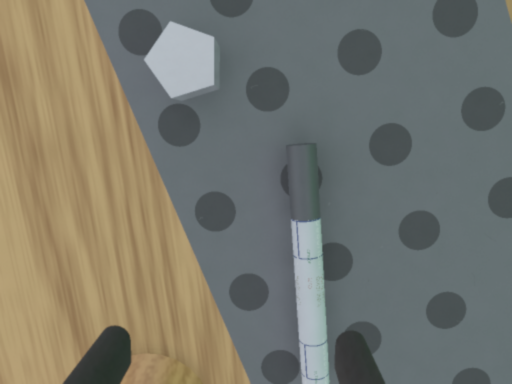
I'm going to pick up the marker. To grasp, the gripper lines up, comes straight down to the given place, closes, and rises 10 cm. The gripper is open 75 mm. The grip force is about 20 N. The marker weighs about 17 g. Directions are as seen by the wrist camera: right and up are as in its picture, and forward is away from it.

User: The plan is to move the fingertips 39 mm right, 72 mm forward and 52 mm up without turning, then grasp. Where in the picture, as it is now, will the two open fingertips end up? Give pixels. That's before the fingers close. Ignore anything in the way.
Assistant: (243, 203) and (379, 205)

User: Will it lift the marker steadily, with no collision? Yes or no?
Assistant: Yes

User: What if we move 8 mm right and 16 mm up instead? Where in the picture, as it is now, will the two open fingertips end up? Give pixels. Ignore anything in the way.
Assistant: (153, 304) and (354, 308)

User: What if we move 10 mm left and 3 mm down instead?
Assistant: (106, 353) and (307, 358)
